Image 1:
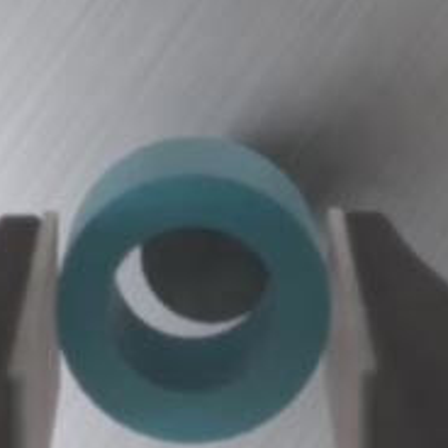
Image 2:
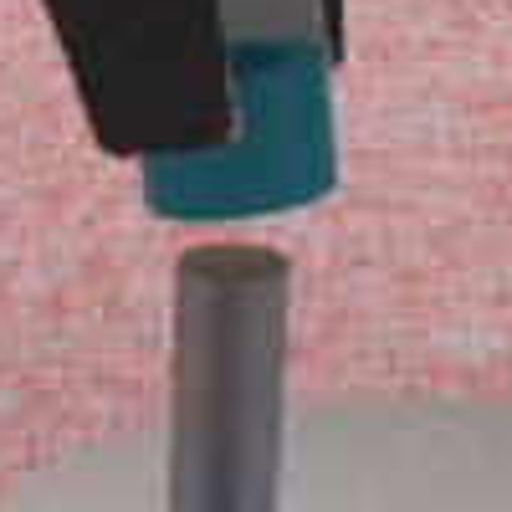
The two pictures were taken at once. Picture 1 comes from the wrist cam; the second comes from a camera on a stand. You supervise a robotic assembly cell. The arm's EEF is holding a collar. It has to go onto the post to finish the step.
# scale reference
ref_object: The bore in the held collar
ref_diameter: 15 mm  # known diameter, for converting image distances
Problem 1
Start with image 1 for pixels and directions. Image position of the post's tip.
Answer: (211, 251)

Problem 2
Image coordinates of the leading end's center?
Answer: (193, 260)

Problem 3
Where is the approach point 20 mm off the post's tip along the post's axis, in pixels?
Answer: (209, 274)

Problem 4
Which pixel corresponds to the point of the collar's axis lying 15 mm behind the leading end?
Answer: (193, 307)

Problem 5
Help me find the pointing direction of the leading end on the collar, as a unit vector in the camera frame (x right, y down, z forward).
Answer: [-0.04, -0.12, 0.99]

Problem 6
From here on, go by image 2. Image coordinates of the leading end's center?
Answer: (241, 193)

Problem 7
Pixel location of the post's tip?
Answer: (233, 261)

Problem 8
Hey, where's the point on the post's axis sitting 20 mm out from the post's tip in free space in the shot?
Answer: (240, 100)

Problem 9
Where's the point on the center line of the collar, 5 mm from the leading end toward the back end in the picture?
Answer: (236, 153)

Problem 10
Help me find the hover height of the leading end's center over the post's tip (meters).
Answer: 0.0081 m

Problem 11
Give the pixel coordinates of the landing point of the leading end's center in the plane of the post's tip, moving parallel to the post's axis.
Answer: (238, 257)

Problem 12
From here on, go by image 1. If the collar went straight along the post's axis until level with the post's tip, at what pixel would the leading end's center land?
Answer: (194, 251)

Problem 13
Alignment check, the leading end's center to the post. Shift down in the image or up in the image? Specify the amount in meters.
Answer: up, 0.0001 m

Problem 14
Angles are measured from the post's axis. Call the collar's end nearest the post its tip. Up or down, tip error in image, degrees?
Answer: Up 10°

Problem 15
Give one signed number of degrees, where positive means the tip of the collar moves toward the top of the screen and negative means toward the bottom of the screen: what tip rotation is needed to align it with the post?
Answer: -10

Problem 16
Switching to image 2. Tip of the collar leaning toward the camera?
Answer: Yes

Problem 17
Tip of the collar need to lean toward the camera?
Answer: No
